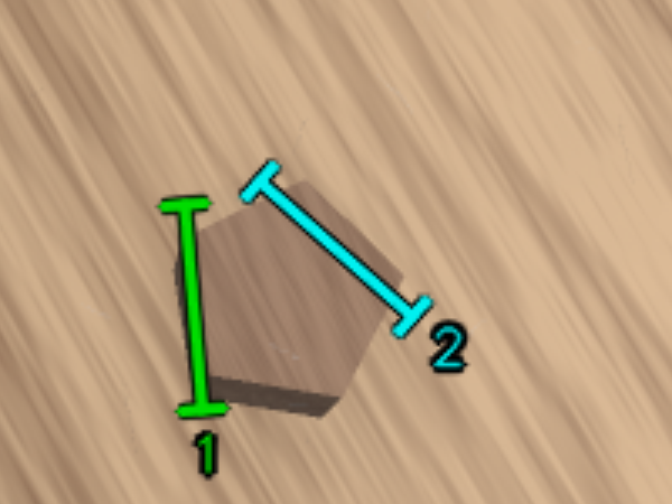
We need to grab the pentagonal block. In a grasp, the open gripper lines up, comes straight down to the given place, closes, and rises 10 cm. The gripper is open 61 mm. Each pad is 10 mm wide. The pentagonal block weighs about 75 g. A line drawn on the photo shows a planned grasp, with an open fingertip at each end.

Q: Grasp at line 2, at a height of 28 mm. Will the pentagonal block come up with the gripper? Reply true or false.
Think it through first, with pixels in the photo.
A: Open fingertips: (259, 181) and (412, 316)
Way in: clear.
The fingers overlap it by 16 mm from their tips.
Width at the pads: 46 mm
Once gripped, the pads press on it about 20° from head-on.
Weight: about 75 g
Center of mass: (278, 307), 25 mm horizontally from the middle of where it's gripped
The pads can hold that.
Answer: true
